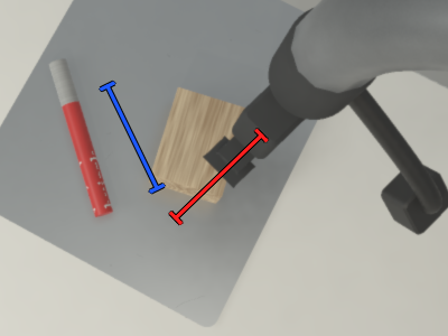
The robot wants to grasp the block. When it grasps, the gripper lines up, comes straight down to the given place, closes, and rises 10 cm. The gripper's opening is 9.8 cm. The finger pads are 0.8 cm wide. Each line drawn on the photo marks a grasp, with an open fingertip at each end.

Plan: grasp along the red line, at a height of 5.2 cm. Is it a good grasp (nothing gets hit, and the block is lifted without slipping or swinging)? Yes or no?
No
